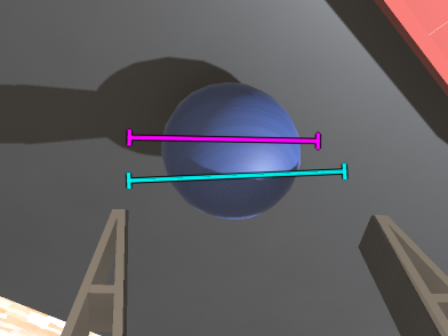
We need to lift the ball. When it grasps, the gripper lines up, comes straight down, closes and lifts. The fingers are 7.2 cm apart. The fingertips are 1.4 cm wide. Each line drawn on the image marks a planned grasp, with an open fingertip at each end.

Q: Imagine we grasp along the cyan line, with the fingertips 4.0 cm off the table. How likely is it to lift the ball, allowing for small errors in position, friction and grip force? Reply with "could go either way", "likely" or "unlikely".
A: likely
